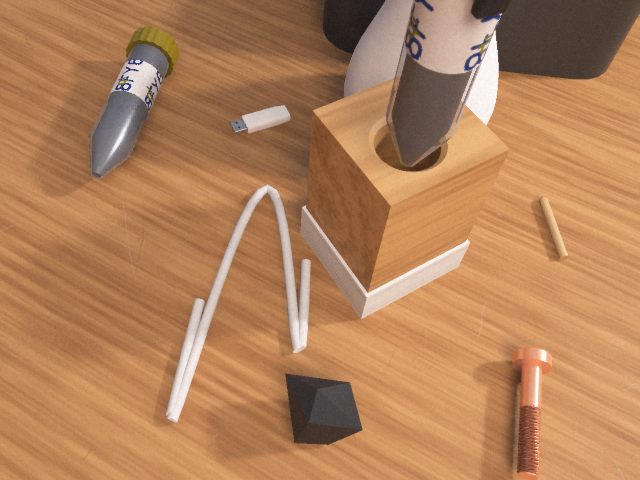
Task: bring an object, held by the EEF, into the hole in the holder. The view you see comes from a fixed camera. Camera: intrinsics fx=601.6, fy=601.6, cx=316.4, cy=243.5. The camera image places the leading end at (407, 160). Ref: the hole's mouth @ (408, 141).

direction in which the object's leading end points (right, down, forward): [-0.07, 0.52, 0.85]
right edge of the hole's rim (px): (441, 149)
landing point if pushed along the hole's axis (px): (402, 182)
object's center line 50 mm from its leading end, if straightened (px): (444, 27)
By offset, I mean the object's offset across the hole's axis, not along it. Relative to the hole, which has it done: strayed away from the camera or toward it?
toward
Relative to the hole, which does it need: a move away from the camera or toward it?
away
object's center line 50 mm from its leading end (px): (448, 32)
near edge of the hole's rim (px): (401, 166)
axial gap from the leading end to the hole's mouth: 1.1 cm
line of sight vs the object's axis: 41.2°
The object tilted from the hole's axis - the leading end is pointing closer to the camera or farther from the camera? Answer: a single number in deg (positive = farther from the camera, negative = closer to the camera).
1.5
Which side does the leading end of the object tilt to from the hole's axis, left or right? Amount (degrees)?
left, 1.5°
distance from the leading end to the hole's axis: 1.9 cm
